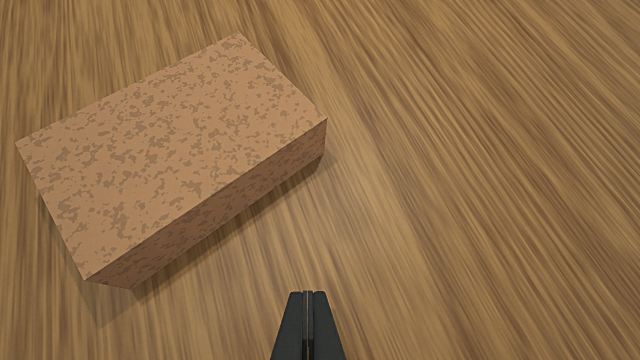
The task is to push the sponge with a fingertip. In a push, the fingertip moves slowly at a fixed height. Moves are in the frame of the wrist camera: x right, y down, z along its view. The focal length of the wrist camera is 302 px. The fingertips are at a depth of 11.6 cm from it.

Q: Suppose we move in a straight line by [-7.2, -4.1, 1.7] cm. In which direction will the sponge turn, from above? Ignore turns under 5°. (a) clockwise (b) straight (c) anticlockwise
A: a
